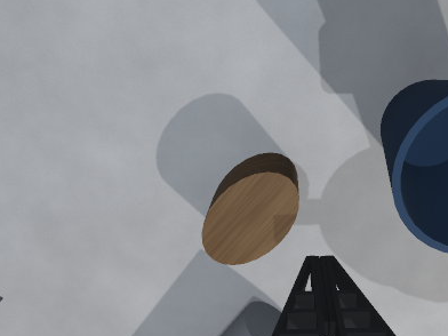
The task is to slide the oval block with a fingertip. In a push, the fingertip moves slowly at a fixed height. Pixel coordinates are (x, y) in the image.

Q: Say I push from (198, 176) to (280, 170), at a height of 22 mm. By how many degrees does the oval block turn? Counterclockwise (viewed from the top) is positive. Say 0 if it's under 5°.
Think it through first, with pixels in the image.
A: In the image, it goes mostly right.
The center of mass is at (251, 207). Projected to the push's height, it's at (251, 213).
The push's line passes above the center of mass.
Pushing right, above the center of mass, turns it clockwise.
Answer: -17
